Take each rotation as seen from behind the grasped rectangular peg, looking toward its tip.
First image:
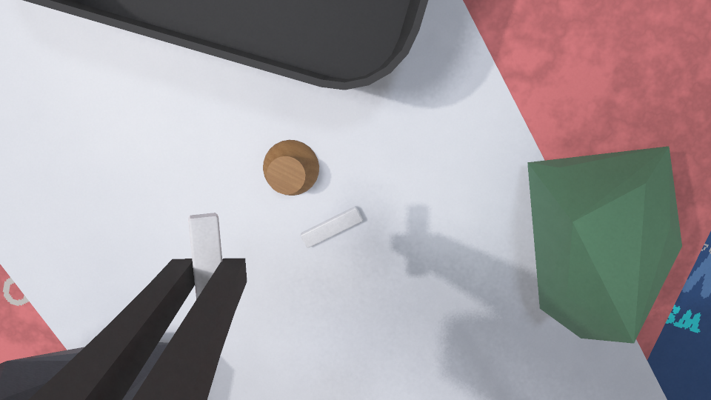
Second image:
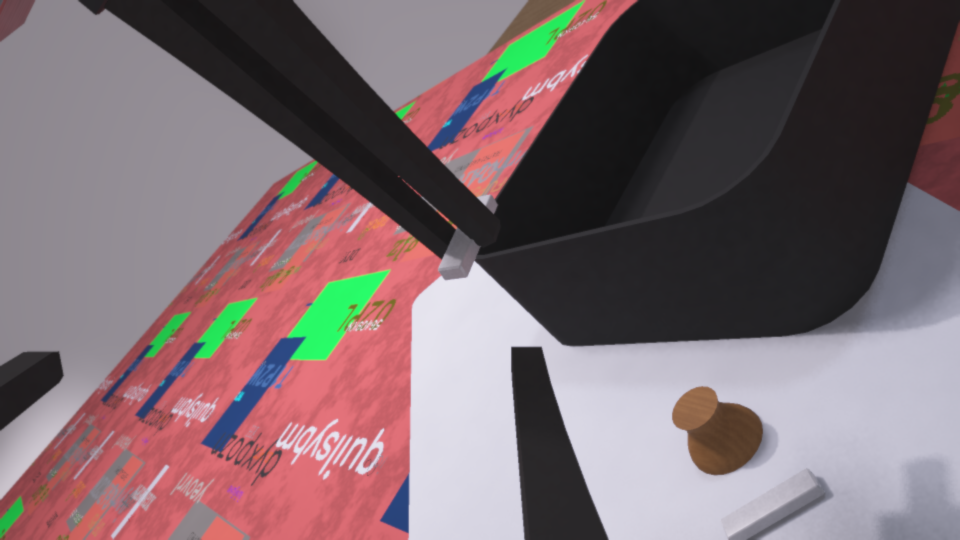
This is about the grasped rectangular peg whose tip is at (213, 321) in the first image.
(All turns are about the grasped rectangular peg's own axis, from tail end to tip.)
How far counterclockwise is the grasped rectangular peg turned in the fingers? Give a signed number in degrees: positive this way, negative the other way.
+18
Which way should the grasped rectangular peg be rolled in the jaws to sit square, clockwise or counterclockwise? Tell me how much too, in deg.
clockwise, 18°
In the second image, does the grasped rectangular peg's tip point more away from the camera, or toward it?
toward
